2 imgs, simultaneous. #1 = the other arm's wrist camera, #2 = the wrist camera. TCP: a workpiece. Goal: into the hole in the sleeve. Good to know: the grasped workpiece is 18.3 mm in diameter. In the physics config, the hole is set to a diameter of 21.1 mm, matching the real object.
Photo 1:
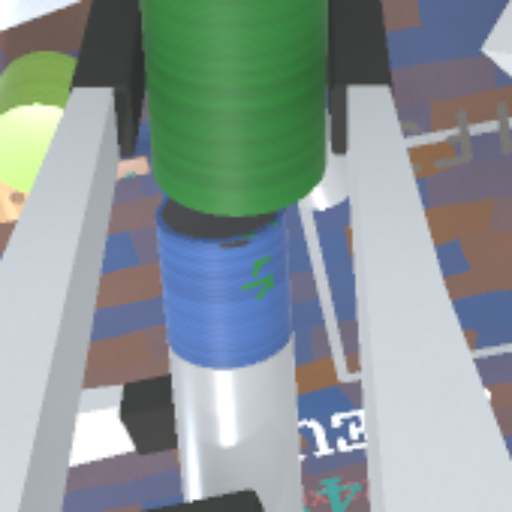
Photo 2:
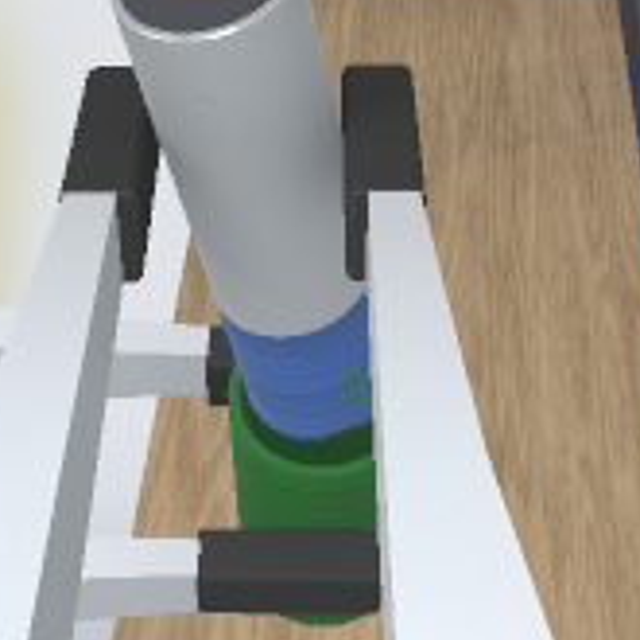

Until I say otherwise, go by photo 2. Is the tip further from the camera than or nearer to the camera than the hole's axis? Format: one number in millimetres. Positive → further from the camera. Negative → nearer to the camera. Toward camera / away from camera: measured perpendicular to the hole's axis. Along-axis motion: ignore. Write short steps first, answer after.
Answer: Photo 2: tip at (322, 376), hole at (321, 392)
Photo 1: tip at (220, 207), hole at (239, 161)
Let g be the gap along the axis, d the offset away from photo 2's camera, and s the offset to the right in photo 2
s ≈ 0.0 mm
In photo 2 it looks 1.8 mm out along the axis: 0.54 g + 0.84 d = 1.8
In photo 1 it looks 6.3 mm out along the axis: 0.81 g + 0.03 d - 0.59 s = 6.3
Solving: g = 7.9 mm, d = -2.9 mm
Answer: -2.9
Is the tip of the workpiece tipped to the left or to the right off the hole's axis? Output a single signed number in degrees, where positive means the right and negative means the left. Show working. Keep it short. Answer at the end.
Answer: Tip at (322, 376)
50 mm back along its center line: (236, 84)
If it were straight, that would be at (320, 95)
The difference has a component of 84.5 px to the left
At about 10.08 px/mm, that's 84.5 / 10.08 = 8.4 mm
Its back end leans asin(8.4 / 50) = 10° that way, so its tip points to the right
Answer: 10
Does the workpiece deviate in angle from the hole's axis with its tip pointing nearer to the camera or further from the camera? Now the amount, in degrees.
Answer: nearer, 3 deg
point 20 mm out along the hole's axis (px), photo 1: (243, 273)
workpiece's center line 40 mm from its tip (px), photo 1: (238, 441)
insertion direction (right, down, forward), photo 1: [-0.01, -0.86, -0.50]
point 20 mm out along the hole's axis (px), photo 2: (321, 298)
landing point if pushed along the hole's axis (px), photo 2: (322, 412)
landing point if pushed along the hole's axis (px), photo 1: (218, 161)
